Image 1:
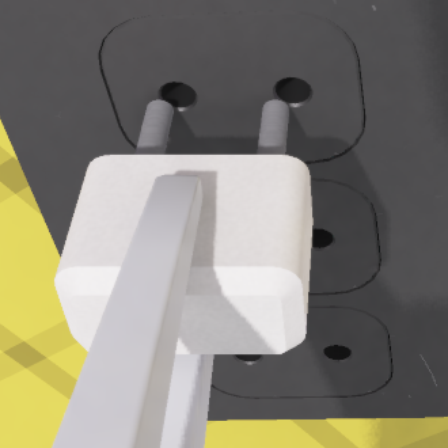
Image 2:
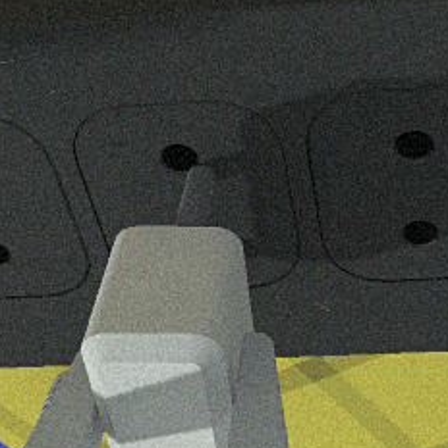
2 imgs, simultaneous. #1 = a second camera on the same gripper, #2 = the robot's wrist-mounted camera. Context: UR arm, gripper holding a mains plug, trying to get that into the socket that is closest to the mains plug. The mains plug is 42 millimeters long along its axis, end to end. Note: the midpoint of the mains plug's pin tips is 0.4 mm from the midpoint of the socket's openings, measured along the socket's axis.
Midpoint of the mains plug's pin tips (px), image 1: [218, 107]
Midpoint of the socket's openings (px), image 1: [235, 94]
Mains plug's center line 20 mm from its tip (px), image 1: [202, 198]
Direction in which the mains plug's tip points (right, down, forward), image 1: [0.01, -0.65, 0.76]
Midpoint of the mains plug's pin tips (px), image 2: [209, 218]
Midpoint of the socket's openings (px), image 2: [191, 203]
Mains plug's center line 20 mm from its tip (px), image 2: [189, 306]
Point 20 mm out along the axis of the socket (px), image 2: [171, 293]
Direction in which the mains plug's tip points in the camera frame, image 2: [0.03, -0.64, 0.77]
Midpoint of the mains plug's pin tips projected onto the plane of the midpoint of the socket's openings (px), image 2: [209, 216]
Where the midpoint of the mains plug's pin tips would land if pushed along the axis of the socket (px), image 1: [218, 105]
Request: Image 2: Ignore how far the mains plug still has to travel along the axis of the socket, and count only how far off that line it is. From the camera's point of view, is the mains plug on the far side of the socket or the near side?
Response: The far side
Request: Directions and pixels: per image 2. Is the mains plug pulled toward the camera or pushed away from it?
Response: pushed
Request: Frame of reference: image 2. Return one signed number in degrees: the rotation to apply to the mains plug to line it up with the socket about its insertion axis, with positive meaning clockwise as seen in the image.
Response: -4.1
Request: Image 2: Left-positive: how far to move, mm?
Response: 3.3 mm
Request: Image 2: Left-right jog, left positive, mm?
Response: 3.3 mm
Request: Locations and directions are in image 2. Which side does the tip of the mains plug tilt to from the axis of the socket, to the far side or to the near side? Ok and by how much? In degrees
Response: 1.3° to the far side
